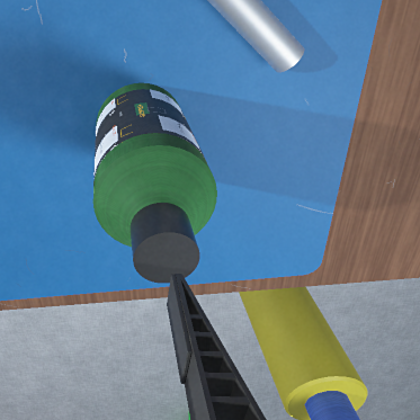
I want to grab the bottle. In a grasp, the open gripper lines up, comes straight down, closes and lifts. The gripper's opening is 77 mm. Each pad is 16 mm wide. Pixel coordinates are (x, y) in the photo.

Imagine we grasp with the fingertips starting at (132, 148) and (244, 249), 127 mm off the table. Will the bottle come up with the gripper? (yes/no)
no
